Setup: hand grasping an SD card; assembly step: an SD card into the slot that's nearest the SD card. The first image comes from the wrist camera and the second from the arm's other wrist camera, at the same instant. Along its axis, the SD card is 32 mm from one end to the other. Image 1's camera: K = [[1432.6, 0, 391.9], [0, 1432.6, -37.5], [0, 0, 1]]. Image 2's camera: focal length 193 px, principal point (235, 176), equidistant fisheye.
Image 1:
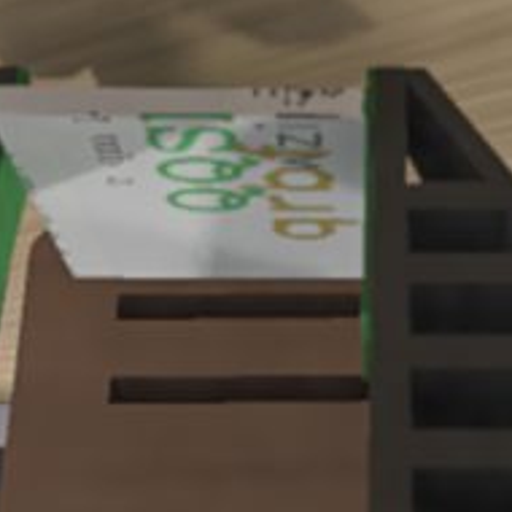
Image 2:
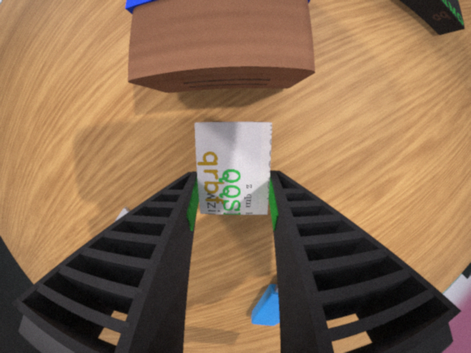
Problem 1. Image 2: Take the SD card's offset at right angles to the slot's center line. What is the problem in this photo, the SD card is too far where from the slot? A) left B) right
B

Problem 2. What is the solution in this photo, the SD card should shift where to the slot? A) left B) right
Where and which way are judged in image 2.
A

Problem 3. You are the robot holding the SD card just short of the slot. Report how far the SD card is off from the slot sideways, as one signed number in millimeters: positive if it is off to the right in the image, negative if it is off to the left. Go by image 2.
+1 mm
